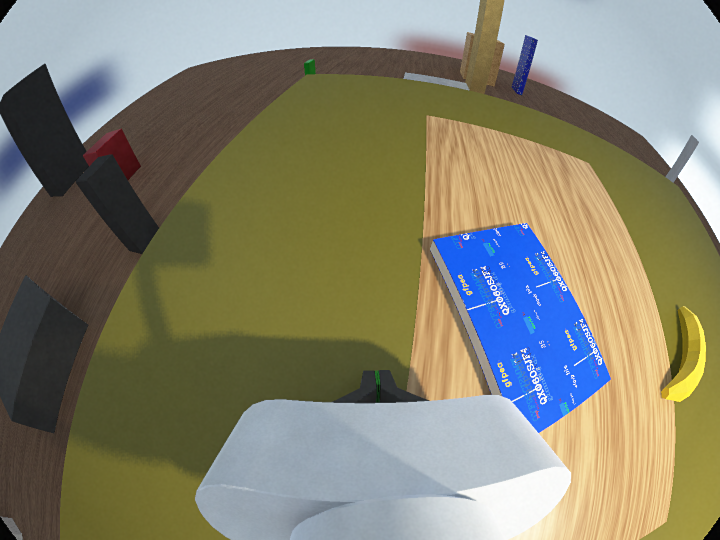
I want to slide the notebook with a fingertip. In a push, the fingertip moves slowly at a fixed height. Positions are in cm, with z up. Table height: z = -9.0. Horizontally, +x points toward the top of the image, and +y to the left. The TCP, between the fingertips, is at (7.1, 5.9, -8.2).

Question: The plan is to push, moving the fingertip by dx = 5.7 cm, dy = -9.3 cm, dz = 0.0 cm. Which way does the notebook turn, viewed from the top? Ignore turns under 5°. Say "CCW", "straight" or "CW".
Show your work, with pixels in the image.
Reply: The push goes from (376, 379) to (502, 290).
In the image, it goes mostly right.
The center of mass is at (527, 315).
The push's line passes above the center of mass.
Pushing right, above the center of mass, turns it clockwise.
Answer: CW
